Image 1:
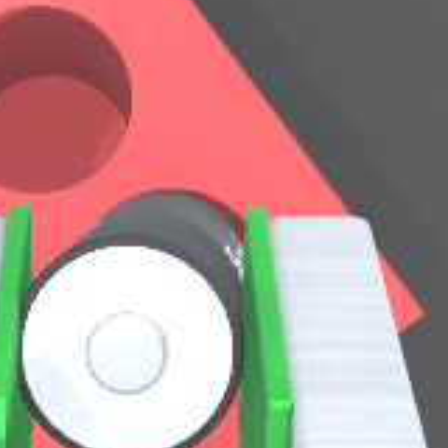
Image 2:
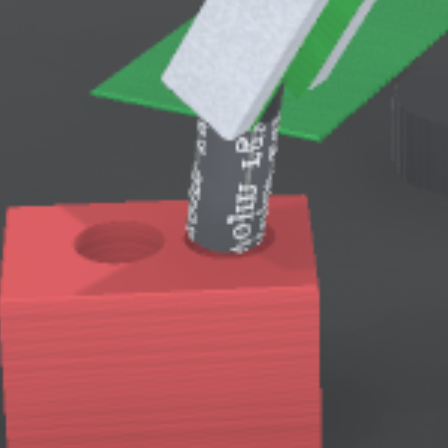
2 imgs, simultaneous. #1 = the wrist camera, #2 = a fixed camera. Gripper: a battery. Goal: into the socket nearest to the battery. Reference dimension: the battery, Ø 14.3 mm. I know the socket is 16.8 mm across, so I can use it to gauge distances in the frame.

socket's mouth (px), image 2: (229, 237)
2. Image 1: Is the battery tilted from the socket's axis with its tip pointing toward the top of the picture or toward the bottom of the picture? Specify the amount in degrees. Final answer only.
11° up
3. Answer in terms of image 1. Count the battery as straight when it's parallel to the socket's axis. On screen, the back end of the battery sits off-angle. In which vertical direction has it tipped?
Down
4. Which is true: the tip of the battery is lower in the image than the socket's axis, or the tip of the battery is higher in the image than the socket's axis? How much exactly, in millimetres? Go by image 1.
1 mm higher
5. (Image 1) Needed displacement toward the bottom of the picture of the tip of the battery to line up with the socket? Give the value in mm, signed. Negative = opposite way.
1
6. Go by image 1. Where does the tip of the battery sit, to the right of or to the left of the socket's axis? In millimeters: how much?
1 mm left
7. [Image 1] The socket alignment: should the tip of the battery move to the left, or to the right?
right
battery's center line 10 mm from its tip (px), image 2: (230, 186)
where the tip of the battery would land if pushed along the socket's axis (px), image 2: (225, 237)
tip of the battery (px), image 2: (224, 230)
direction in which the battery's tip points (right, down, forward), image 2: [-0.13, 0.86, 0.49]
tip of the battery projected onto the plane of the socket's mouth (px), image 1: (164, 277)
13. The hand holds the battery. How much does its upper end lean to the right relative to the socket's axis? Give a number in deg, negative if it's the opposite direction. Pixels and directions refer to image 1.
-3
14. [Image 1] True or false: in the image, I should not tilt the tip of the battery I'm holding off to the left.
False
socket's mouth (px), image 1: (172, 283)
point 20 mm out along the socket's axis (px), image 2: (227, 137)
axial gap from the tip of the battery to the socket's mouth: 1 mm
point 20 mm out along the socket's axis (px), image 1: (177, 257)
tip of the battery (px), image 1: (164, 275)
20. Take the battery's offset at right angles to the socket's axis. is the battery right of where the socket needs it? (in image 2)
no
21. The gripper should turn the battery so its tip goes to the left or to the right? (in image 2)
So the tip goes to the right.
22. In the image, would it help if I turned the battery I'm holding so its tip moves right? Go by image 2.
Yes
